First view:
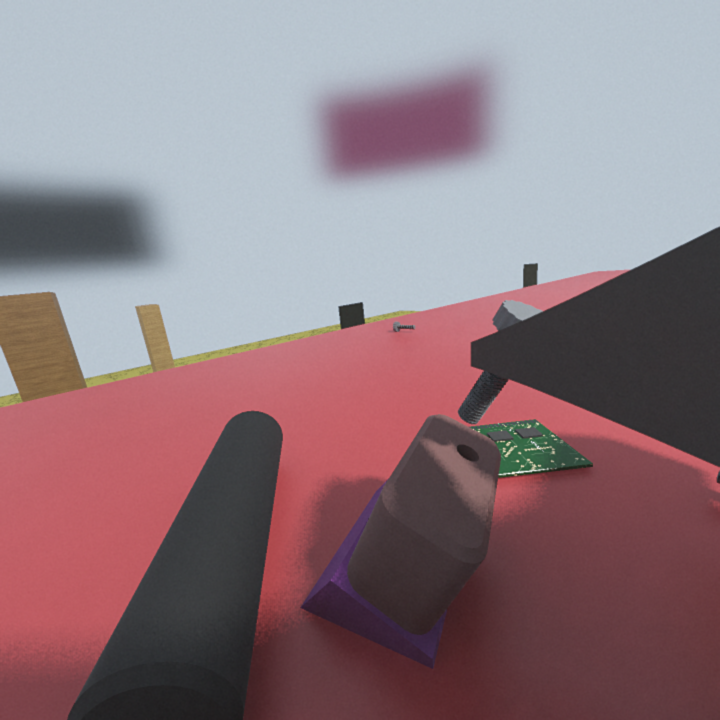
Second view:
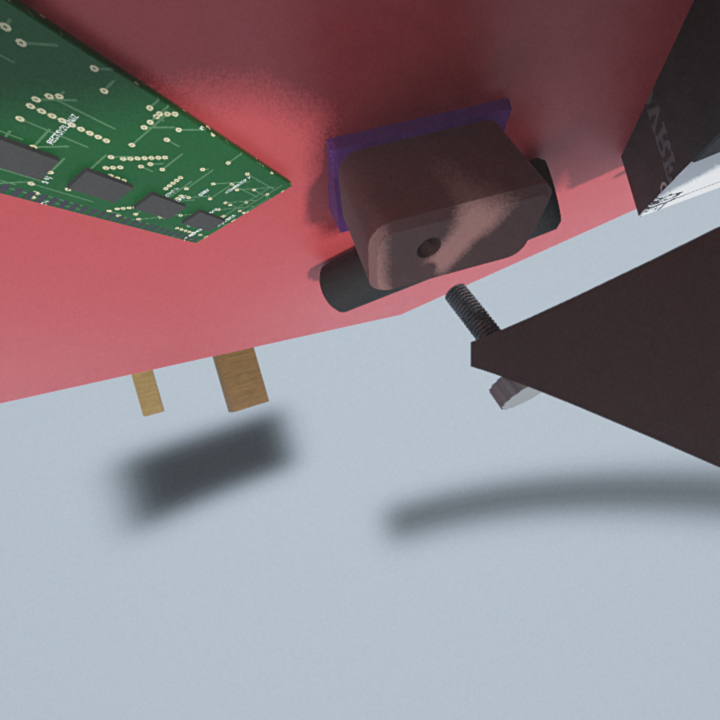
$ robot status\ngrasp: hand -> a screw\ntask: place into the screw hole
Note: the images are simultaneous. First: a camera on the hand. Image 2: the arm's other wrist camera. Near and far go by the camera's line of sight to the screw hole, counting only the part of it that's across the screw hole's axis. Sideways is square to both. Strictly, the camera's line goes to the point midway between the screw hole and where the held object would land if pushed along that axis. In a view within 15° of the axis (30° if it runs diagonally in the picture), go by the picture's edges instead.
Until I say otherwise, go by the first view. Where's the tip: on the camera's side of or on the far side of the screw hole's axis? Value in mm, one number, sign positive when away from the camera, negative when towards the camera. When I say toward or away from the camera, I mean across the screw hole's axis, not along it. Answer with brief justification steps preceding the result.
The first view: tip at (467, 416), screw hole at (467, 452)
The second view: tip at (454, 291), screw hole at (429, 248)
Let g be the gap along the axis, d the offset away from the first view's camera, and s the offset to the right in the first view
s ≈ -4.4 mm
In the first view it looks 8.0 mm out along the axis: 0.85 g + 0.53 d + 0.01 s = 8.0
In the second view it looks 0.6 mm across the axis (right is positive): -0.85 d + 0.52 s = 0.6
Solving: g = 11.6 mm, d = -3.4 mm
So: -3.4
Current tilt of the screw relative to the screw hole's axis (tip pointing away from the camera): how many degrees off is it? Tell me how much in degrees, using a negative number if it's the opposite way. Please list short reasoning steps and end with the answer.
Tip at (467, 416)
10 mm back along its center line: (487, 388)
If it were straight, that would be at (485, 384)
The difference has a component of 1.7 px towards the camera
At about 1.49 px/mm, that's 1.7 / 1.49 = 1.1 mm
Its rear end leans asin(1.1 / 10) = 6° that way, so its tip points away from the camera
So: 6
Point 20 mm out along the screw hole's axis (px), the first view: (501, 394)
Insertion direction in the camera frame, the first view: [-0.29, 0.86, 0.43]
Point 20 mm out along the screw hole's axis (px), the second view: (462, 311)
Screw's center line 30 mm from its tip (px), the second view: (532, 391)
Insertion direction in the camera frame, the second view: [-0.29, -0.86, 0.43]
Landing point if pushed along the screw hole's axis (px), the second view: (437, 258)
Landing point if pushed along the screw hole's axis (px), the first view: (449, 449)
